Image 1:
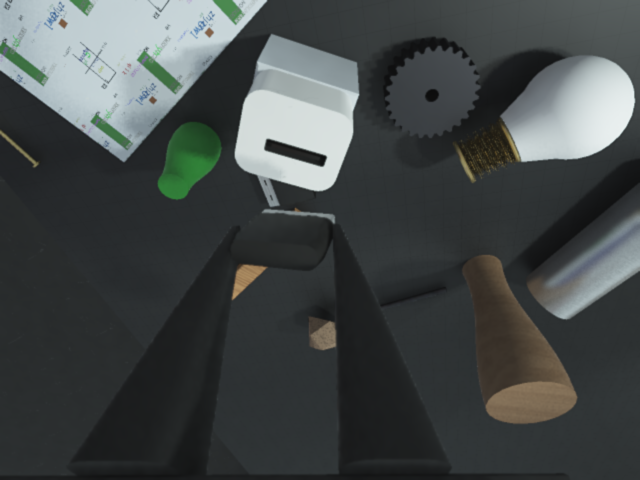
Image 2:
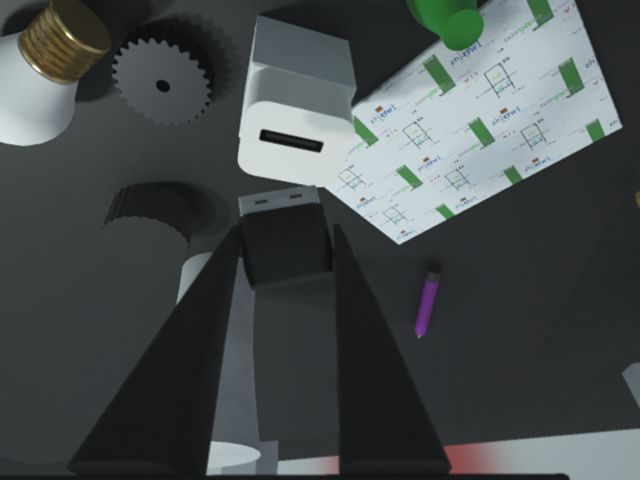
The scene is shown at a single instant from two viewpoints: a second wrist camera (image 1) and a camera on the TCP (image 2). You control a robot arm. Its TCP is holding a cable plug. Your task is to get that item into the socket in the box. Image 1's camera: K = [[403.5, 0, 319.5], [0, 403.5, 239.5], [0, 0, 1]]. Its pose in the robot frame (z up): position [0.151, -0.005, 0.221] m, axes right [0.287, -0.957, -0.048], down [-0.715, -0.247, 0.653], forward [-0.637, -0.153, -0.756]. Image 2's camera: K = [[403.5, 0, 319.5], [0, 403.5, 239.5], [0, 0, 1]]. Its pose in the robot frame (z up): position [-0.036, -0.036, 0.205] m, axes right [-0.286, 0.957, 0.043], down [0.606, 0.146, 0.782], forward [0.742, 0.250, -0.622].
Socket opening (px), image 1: [295, 153]
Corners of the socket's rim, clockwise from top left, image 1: [266, 137], [328, 155], [323, 167], [263, 150]
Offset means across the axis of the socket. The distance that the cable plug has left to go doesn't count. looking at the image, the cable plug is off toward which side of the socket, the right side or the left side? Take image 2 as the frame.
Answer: the left side
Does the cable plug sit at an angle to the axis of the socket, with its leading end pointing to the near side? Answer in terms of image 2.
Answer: Yes
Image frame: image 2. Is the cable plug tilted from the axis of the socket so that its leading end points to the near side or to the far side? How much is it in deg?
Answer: Near side, 17 degrees
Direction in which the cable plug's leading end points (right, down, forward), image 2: [-0.19, -0.92, 0.35]
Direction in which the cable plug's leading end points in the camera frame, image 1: [0.19, -0.39, 0.90]
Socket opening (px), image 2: [291, 141]
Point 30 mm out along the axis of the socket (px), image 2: [291, 193]
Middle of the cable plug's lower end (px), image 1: [298, 219]
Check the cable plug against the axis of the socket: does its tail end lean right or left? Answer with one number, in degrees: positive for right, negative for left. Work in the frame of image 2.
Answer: 10
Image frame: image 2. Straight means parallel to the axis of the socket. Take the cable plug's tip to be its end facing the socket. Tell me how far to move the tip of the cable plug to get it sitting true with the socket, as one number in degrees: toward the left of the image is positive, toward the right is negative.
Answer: -10°
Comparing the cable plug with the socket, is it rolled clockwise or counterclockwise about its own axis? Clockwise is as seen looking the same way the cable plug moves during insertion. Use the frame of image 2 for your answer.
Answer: Counterclockwise
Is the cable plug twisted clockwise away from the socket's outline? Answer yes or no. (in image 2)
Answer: No
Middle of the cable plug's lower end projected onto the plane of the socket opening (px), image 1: [306, 166]
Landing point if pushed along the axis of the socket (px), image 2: [279, 128]
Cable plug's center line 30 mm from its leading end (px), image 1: [274, 253]
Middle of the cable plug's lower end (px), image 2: [277, 194]
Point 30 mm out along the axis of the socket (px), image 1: [288, 193]
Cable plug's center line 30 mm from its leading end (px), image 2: [292, 277]
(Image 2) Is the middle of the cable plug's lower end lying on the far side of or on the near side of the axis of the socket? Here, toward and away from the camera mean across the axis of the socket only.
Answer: Near side
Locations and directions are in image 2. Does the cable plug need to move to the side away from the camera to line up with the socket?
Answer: Yes
